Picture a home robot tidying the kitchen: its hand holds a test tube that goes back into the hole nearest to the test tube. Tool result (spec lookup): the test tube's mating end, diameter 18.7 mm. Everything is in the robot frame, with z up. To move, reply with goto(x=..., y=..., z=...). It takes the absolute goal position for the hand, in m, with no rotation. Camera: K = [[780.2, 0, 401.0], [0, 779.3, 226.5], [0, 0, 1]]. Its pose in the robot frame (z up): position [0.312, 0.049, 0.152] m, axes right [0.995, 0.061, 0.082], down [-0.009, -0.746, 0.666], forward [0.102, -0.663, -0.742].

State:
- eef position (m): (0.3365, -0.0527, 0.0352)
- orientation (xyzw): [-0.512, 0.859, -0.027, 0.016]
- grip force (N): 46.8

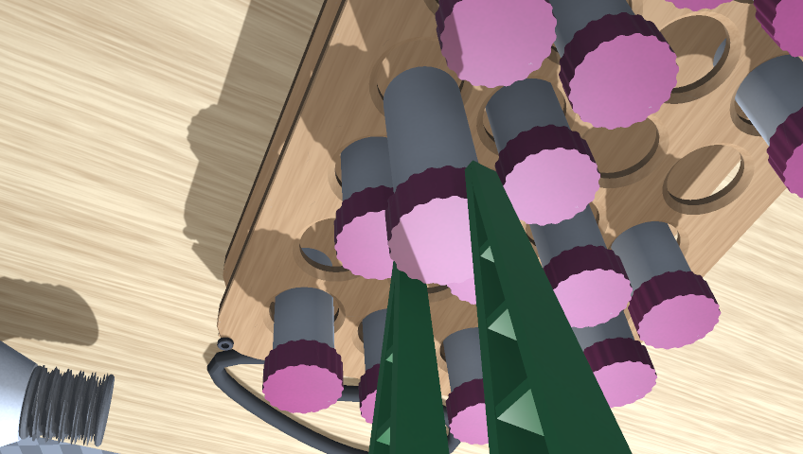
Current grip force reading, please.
46.8 N

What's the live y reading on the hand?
-0.0527 m

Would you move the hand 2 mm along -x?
goto(x=0.3345, y=-0.0527, z=0.0352)
